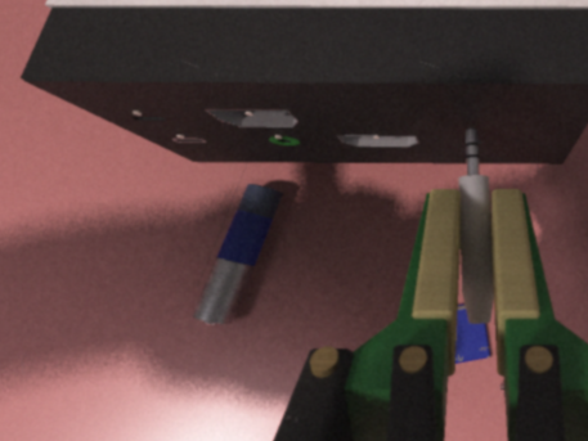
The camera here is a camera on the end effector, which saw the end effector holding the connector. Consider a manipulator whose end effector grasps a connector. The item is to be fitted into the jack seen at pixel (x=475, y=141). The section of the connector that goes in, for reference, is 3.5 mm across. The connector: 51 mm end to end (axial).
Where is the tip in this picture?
(471, 129)

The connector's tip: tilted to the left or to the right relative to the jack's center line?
Left

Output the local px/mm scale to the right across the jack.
3.1

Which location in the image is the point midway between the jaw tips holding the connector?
(476, 216)

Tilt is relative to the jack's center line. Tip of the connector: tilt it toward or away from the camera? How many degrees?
Away, 4°

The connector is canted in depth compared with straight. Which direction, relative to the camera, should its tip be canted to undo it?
Away from the camera

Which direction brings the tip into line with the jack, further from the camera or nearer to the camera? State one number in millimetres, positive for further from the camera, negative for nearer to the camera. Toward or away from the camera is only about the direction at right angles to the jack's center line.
16.9

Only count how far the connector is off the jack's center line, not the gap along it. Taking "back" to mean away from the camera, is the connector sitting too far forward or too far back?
too far forward

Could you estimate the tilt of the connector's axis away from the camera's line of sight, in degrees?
75°

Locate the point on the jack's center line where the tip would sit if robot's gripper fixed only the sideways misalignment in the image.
(475, 146)

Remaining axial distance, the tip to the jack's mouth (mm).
1.4 mm

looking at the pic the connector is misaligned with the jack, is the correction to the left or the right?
to the right

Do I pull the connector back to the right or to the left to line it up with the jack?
right

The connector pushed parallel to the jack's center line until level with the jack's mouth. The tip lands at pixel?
(471, 124)
